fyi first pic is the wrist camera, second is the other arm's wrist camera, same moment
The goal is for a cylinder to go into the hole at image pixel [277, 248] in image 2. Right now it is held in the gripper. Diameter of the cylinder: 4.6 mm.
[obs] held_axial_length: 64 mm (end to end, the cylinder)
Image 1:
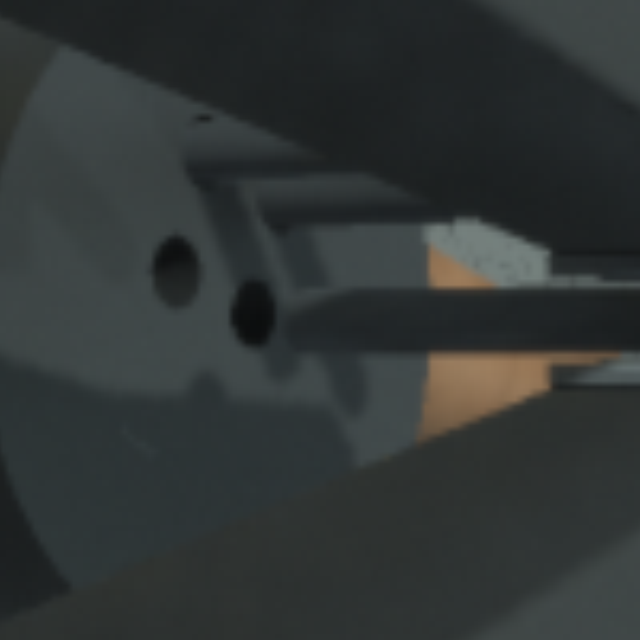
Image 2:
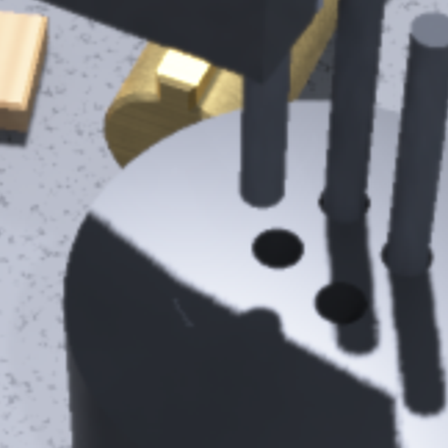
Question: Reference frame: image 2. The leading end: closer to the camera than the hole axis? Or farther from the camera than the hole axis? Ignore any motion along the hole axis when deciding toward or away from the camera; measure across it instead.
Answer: closer
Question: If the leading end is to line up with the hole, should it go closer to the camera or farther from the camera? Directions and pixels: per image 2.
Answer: farther
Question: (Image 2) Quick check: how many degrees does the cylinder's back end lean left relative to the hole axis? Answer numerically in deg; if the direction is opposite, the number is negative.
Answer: 0
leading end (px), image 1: (303, 321)
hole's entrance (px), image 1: (176, 272)
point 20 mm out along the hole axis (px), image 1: (384, 268)
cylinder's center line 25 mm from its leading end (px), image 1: (600, 320)
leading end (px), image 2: (262, 191)
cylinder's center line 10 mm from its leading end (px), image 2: (264, 123)
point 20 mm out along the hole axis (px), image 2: (284, 120)
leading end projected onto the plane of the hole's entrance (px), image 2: (258, 271)
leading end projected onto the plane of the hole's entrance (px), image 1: (174, 321)
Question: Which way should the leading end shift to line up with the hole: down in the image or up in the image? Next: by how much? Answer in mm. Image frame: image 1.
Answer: up, 4 mm
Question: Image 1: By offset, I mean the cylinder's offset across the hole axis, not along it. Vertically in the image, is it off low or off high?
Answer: Low
